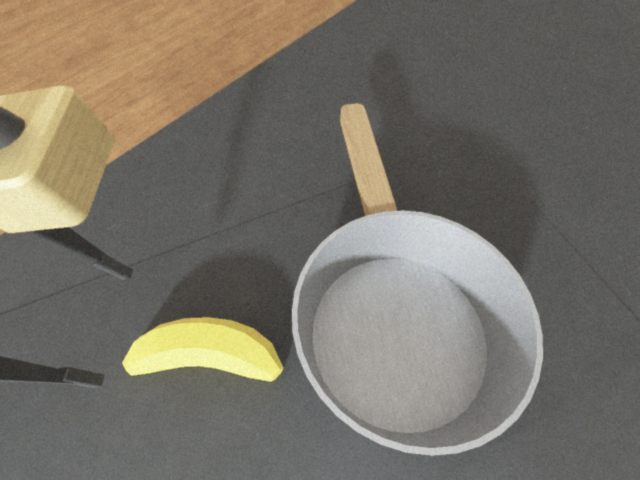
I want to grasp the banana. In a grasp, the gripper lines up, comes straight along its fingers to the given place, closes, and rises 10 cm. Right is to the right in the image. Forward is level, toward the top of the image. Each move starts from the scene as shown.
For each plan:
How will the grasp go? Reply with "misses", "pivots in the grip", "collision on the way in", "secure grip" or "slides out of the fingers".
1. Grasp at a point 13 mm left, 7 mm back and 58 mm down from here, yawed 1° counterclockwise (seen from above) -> slides out of the fingers
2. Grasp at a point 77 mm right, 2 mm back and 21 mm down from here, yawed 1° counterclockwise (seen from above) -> misses
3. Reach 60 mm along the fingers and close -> secure grip
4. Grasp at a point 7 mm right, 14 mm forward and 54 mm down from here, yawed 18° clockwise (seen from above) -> collision on the way in
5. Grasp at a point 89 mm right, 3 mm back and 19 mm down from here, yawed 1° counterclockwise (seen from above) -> misses
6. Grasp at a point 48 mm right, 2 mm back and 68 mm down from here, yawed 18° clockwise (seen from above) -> collision on the way in
